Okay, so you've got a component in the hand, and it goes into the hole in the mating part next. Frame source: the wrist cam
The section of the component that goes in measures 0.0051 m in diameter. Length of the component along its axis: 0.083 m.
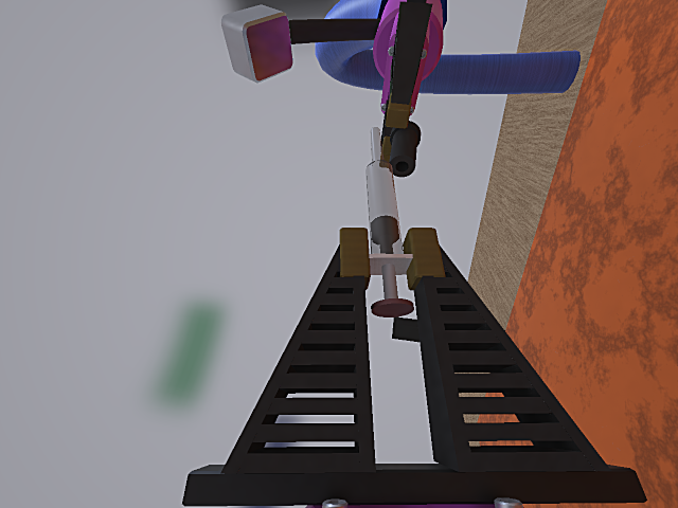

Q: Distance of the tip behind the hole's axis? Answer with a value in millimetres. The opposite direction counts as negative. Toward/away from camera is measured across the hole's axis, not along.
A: -18.3
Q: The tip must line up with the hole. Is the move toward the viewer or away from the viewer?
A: away
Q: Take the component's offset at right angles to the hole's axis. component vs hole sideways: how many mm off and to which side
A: 14.9 mm, left
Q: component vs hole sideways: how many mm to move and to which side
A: 14.9 mm, right
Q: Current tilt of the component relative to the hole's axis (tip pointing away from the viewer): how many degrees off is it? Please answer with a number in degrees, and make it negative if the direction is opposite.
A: -3.6
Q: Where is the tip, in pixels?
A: (375, 131)
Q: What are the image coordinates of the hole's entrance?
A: (401, 166)
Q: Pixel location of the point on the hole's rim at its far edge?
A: (400, 171)
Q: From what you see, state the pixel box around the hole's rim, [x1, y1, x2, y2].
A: [395, 161, 408, 171]
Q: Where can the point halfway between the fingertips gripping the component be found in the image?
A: (385, 236)
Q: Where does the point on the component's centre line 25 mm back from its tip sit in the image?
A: (379, 171)
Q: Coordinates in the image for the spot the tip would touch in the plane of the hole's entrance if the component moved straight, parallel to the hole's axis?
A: (375, 128)
